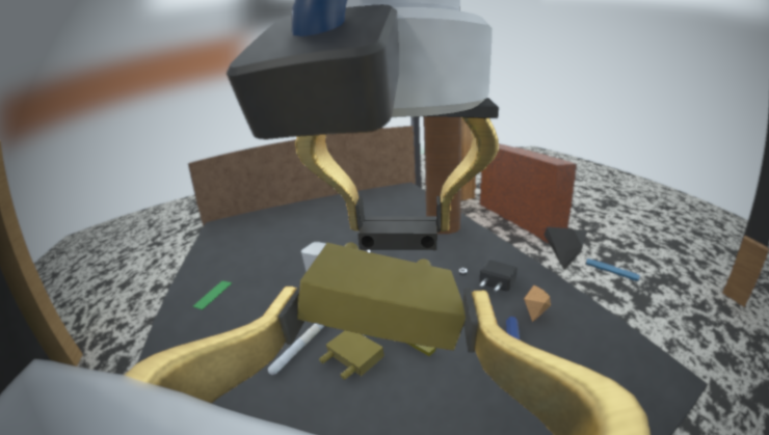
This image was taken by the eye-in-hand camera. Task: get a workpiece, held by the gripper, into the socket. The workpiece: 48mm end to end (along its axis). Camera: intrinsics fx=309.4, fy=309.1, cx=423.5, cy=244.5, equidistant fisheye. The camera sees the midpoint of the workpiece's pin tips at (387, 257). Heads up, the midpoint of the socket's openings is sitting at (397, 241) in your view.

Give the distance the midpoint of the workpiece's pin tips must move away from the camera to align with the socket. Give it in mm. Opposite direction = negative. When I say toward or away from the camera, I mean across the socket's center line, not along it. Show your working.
Leading end at (387, 257), socket at (397, 241)
Gap along the axis ≈ 29.1 mm
Pushed straight in, it lands at (394, 228)
Its miss has a component of 12.1 px toward the camera
Scale that way ≈ 1.78 px/mm
Offset = 12.1 / 1.78 = 6.8 mm
Final answer: 6.8

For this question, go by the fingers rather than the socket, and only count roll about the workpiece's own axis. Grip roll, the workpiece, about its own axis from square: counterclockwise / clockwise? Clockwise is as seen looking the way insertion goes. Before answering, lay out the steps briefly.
Across its leading end, its midline runs from (344, 247) to (430, 266)
Square in the fingers, that would run from (343, 258) to (431, 256)
So it's rolled about 15° clockwise
Final answer: Clockwise

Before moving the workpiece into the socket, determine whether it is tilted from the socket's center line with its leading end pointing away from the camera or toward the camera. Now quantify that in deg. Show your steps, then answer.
If it were straight, the workpiece would be seen about 30° from end-on
It's seen about 21° from end-on
Its rear end leans 30 - 21 = 9° toward the camera, so its leading end points away from the camera
Final answer: Away, 9°

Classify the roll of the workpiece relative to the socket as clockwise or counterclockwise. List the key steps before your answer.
Across its leading end, its midline runs from (344, 247) to (430, 266)
Matched to the socket, that would run from (343, 258) to (431, 256)
So it's rolled about 15° clockwise
Final answer: Clockwise
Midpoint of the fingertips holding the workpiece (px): (382, 301)
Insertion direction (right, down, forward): [0.01, -0.46, 0.89]
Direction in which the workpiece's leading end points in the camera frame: [-0.07, -0.32, 0.94]
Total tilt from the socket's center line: 9°
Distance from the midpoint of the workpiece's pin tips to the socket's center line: 7.4 mm
